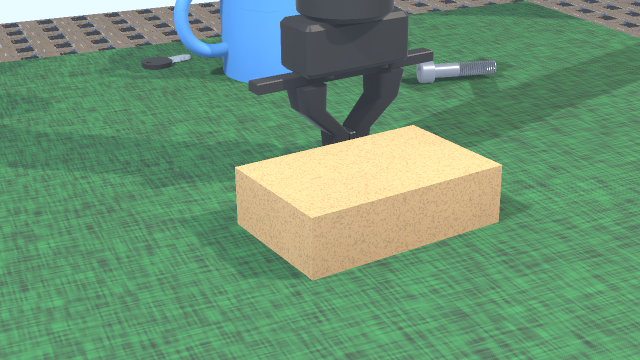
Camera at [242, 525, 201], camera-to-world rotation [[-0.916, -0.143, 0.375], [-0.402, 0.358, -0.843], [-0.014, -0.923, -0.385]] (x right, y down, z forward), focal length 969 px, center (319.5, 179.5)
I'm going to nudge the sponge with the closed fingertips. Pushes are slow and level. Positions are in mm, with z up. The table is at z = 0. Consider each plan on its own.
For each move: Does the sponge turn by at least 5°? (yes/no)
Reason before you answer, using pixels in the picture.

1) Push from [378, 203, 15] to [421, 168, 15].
Center of mass: [368, 194]
Path: [339, 271] to [280, 220]
Looking along the push, its line passes 50 mm left of the center of mass.
Pushing on the left turns it clockwise.
Answer: yes

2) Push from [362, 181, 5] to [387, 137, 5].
Center of mass: [368, 194]
Path: [393, 277] to [374, 227]
The line of the push goes through the center of mass.
That leaves almost no lever to turn it.
Answer: no

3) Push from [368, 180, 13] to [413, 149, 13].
Center of mass: [368, 194]
Path: [382, 256] to [313, 211]
Looking along the push, its line passes 30 mm left of the center of mass.
Pushing on the left turns it clockwise.
Answer: yes

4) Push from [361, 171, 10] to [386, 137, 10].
Center of mass: [368, 194]
Path: [404, 257] to [376, 216]
The line of the push goes through the center of mass.
That leaves almost no lever to turn it.
Answer: no

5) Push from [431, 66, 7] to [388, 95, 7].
Center of mass: [368, 194]
Path: [345, 158] to [402, 188]
Looking along the push, its line passes 29 mm left of the center of mass.
Pushing on the left turns it clockwise.
Answer: yes
